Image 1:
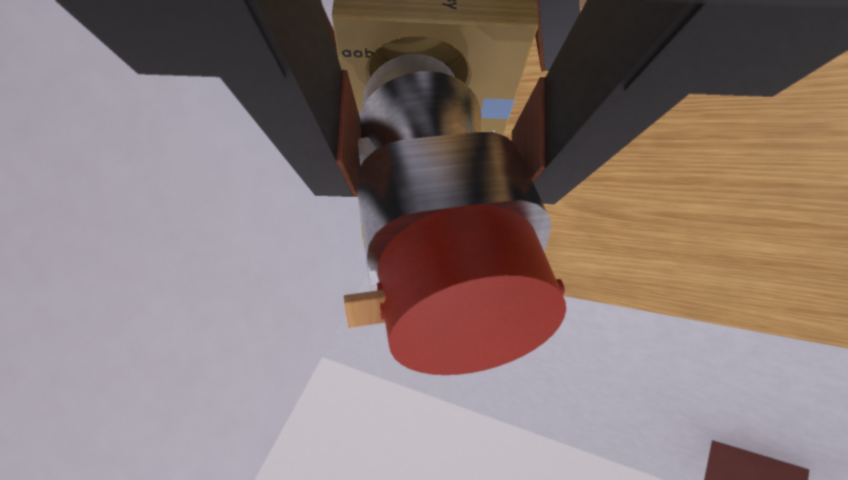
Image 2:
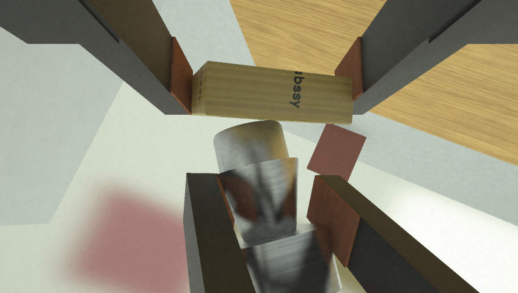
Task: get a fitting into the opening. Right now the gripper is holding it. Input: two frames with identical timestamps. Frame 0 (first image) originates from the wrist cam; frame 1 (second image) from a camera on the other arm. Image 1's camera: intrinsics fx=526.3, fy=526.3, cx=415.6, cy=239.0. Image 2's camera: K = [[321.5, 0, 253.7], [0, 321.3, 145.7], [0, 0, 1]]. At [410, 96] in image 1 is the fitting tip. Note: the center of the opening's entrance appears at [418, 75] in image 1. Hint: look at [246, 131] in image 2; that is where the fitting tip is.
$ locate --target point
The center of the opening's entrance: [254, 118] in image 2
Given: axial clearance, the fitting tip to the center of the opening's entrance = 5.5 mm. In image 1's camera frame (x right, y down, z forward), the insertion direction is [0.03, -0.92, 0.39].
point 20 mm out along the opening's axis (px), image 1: [416, 128]
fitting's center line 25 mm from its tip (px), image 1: [424, 144]
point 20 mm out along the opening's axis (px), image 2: [251, 164]
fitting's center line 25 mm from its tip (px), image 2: [259, 186]
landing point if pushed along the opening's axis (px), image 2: [247, 118]
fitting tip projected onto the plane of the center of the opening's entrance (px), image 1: [410, 82]

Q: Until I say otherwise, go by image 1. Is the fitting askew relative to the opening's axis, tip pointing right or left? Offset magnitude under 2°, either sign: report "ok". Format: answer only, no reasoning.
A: left

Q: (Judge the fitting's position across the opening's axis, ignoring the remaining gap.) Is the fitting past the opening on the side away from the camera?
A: Yes

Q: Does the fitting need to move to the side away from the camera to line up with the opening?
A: No

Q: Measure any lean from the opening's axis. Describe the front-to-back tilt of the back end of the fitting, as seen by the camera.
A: Leaning toward the camera

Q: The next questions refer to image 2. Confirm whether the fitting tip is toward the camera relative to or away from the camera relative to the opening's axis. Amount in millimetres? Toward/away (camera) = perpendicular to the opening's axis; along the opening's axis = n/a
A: away, 2.5 mm

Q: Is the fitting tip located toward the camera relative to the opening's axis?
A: no
